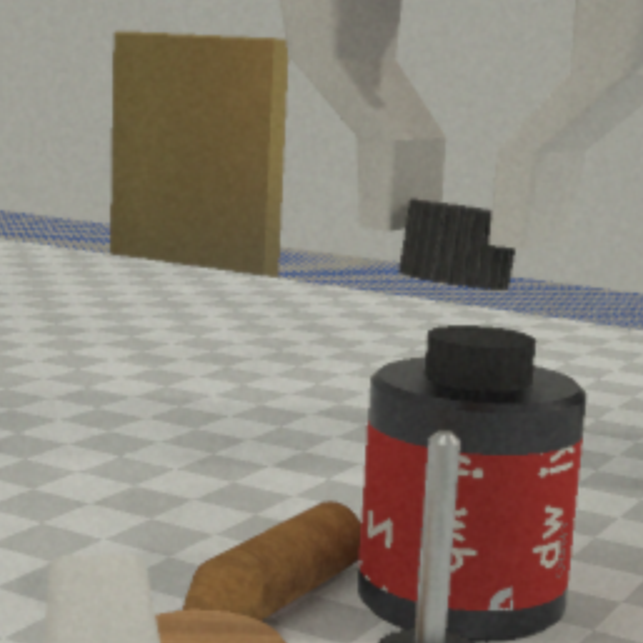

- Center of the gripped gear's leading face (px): (453, 280)
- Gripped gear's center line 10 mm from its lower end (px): (461, 233)
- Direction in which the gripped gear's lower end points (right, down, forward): [-0.14, 0.97, 0.17]
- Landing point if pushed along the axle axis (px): (441, 435)
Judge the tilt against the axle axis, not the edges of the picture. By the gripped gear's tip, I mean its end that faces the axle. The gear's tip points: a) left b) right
a
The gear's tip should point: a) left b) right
b
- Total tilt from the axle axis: 7 degrees
